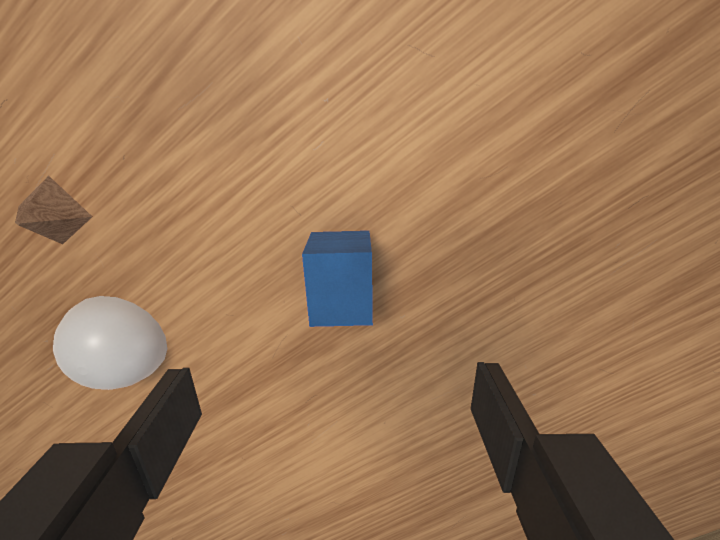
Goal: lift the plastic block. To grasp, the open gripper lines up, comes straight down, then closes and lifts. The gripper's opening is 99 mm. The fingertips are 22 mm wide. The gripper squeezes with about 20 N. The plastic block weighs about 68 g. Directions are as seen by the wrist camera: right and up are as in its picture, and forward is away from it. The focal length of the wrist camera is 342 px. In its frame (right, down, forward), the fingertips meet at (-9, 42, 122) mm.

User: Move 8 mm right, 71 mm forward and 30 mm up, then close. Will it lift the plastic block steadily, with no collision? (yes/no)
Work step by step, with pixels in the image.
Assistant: Open fingertips: (269, 292) and (445, 289)
Their height above the table: 47 mm
Way in: clear.
Between the pads: nothing. They close 6 mm short of it.
Answer: no

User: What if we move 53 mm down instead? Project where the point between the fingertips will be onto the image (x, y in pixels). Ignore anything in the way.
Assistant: (334, 535)

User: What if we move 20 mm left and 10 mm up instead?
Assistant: (278, 361)
